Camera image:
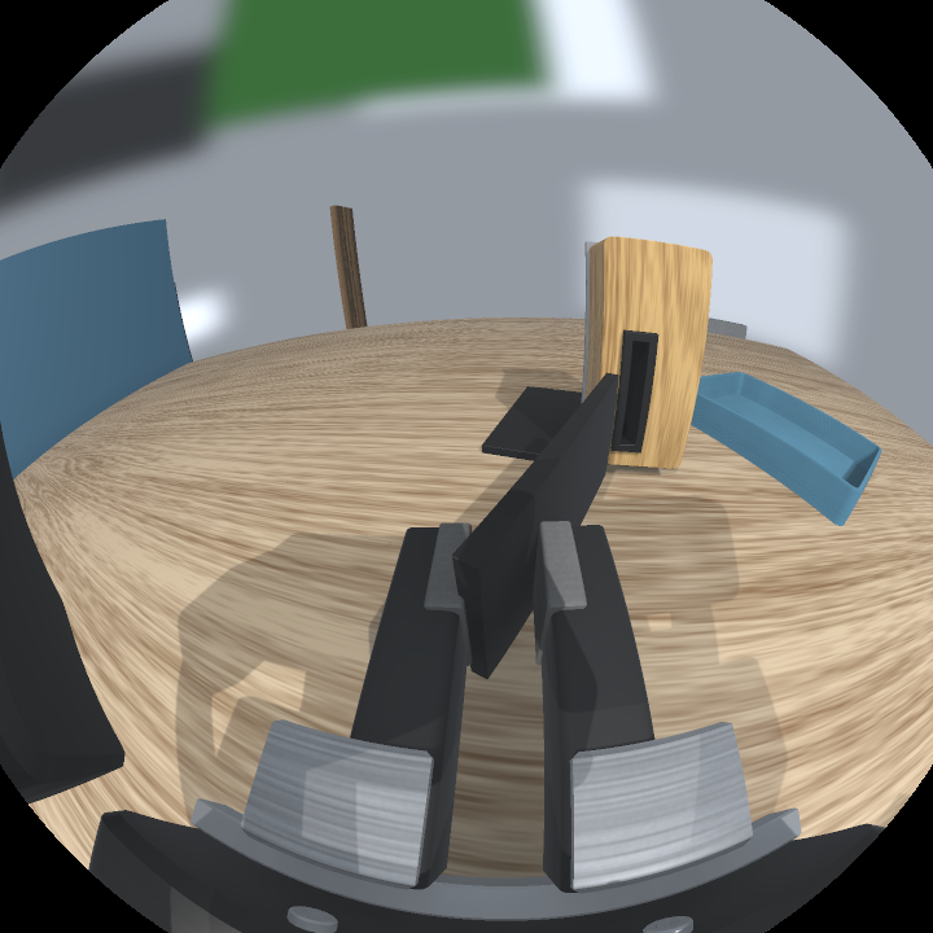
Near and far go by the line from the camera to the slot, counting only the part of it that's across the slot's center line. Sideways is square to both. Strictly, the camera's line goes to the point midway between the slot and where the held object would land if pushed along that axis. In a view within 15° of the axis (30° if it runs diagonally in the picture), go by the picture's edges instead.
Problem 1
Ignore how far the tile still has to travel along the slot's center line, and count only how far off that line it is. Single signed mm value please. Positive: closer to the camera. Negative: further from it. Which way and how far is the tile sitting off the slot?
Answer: -2.4
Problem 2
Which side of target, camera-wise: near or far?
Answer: Far.
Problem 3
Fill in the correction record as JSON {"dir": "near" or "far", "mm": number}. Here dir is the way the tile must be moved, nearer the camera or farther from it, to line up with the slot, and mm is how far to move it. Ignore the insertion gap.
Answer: {"dir": "near", "mm": 2.4}
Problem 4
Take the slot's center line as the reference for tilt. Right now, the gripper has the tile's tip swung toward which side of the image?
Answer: Right
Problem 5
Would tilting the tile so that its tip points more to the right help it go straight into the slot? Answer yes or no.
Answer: no
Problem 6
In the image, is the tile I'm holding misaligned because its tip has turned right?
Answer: Yes
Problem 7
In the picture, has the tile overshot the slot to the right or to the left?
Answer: It has overshot to the left.
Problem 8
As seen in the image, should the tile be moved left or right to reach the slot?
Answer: Right
